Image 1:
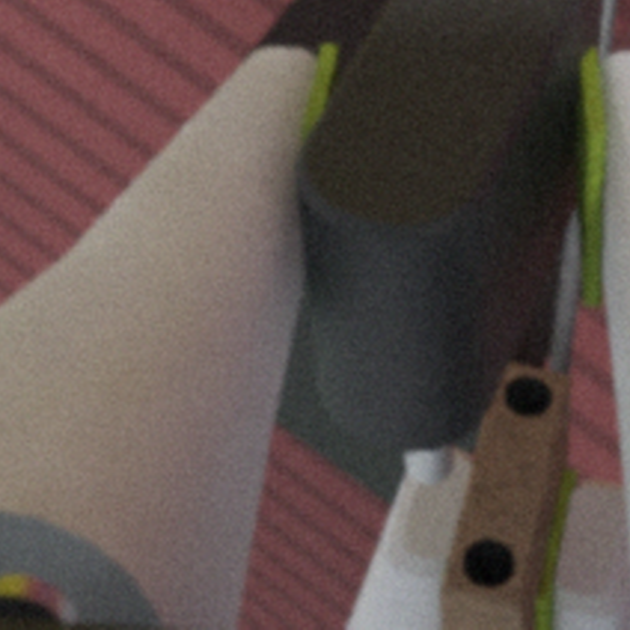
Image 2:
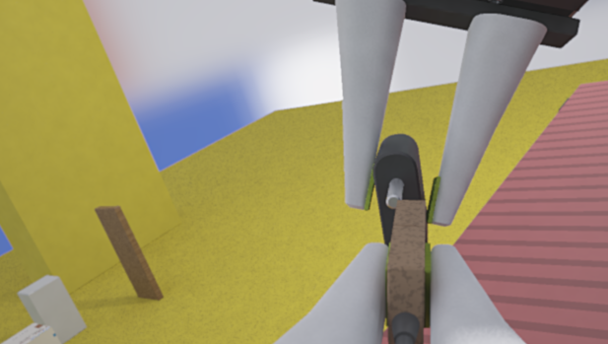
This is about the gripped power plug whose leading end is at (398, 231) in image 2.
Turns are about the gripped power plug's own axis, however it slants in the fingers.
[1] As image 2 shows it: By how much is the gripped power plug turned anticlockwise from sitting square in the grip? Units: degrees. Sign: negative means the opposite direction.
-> 19
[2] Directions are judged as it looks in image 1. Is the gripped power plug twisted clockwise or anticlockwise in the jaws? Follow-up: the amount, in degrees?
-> 19° clockwise
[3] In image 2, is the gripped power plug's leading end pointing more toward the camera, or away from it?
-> toward
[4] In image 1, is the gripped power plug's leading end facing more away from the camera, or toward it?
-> away
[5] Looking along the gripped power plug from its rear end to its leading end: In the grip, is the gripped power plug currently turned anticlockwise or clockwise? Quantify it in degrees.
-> 19° clockwise
